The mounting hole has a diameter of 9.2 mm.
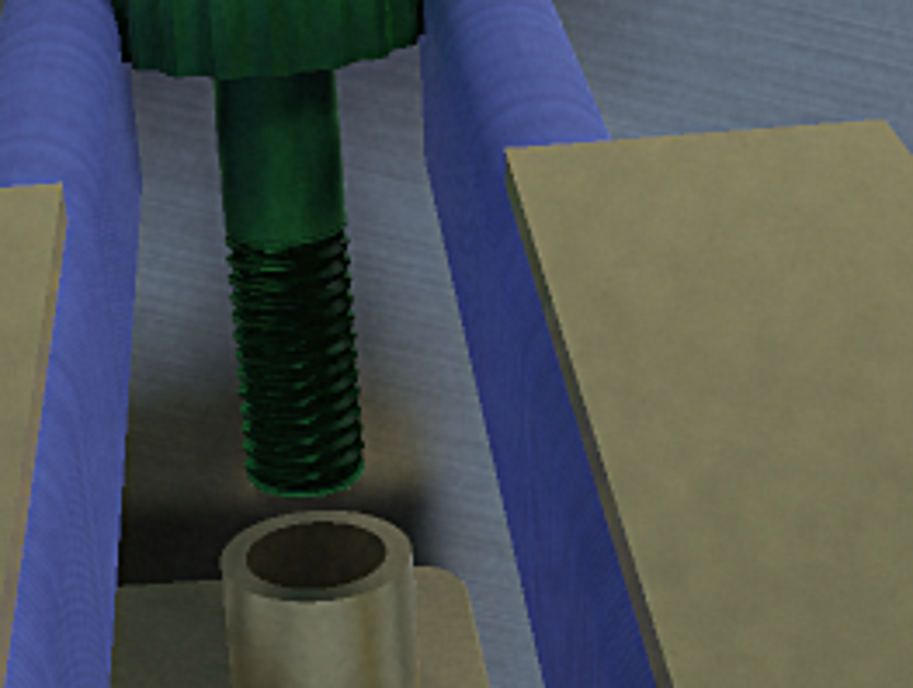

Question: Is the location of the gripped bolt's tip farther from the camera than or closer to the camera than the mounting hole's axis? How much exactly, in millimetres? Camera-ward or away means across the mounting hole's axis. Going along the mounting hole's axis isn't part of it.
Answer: farther, 2 mm

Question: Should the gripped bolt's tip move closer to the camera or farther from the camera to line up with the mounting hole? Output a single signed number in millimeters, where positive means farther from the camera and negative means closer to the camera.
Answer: -2

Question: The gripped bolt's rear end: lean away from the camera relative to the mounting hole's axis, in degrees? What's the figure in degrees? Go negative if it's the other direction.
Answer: 0

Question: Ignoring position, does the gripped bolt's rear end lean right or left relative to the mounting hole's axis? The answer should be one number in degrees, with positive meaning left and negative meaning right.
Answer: 0
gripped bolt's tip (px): x=305, y=473
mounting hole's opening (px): x=315, y=554
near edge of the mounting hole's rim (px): x=318, y=588
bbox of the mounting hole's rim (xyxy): [246, 521, 386, 589]
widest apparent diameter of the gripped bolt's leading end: 117 px
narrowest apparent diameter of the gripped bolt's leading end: 51 px
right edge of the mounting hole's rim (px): x=386, y=549
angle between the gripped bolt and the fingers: 100 deg
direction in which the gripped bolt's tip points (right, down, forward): [0.09, 0.96, 0.25]
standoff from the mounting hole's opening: 5 mm
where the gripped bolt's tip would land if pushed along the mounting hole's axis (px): x=311, y=538
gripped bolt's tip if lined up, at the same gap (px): x=310, y=488
